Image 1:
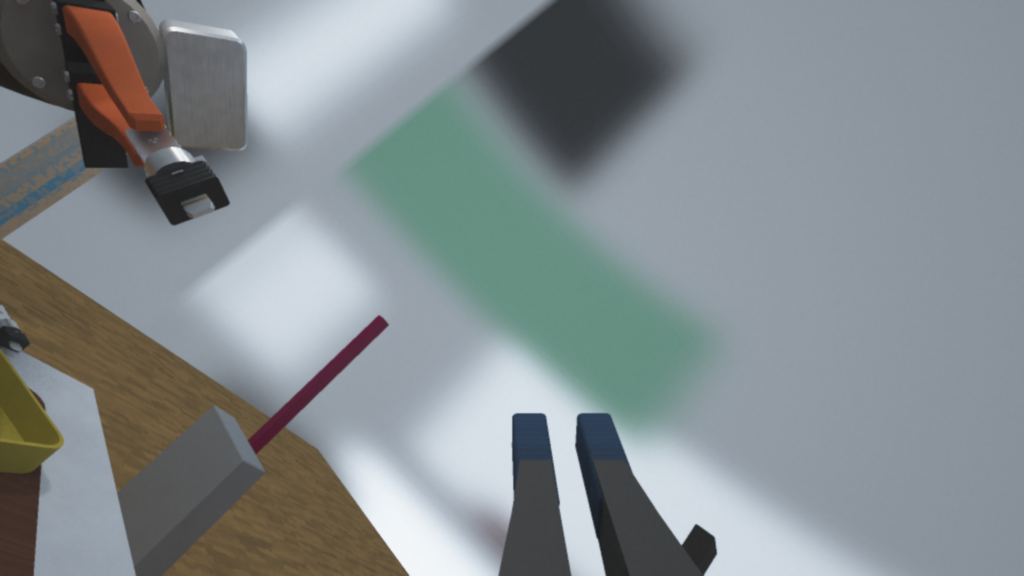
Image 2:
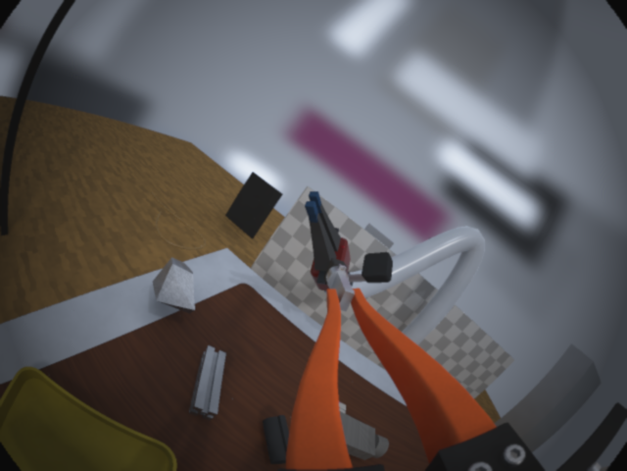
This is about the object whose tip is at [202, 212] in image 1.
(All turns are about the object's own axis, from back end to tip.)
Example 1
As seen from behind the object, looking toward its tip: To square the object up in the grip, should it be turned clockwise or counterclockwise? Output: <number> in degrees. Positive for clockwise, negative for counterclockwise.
-20.3

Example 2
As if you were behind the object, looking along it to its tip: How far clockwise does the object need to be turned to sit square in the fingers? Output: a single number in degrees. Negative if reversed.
-20.3

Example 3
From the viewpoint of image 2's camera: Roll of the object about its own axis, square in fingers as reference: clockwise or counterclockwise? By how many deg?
20.3° clockwise

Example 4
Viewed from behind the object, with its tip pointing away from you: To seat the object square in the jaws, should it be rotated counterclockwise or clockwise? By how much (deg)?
20.3° counterclockwise
